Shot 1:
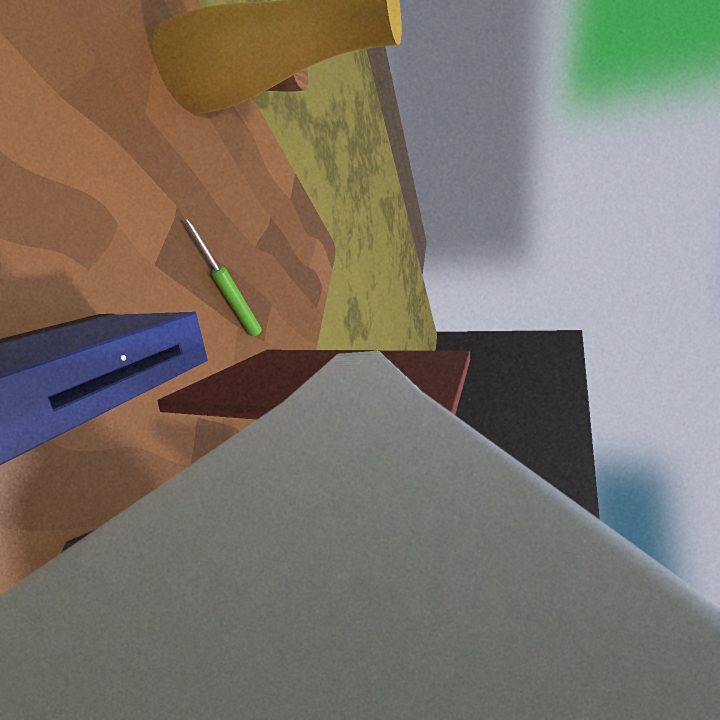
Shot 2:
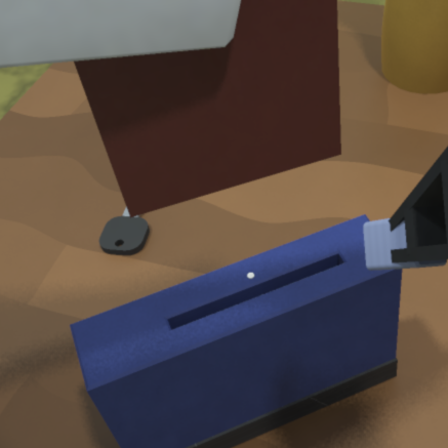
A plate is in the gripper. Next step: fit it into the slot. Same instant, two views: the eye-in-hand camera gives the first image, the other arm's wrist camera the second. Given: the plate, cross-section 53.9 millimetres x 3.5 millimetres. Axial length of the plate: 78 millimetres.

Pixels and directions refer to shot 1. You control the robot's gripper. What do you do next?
Roll the plate 4 deg anticlockwise, as seen from its rear end. Then slide it straight in.
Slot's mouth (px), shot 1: [127, 371]
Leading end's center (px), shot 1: [222, 375]
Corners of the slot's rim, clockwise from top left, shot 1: [49, 397], [179, 344], [182, 353], [54, 409]
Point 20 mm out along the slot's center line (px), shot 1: [168, 373]
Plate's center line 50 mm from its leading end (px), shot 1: [363, 379]
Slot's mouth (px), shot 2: [257, 289]
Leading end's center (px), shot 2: [236, 181]
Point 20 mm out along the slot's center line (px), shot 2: [249, 244]
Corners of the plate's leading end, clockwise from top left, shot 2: [127, 208], [336, 146], [341, 155], [130, 218]
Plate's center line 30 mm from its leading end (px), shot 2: [217, 79]
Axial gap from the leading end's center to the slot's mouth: 44 mm
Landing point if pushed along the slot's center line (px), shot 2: [256, 289]
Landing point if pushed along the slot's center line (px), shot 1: [126, 371]
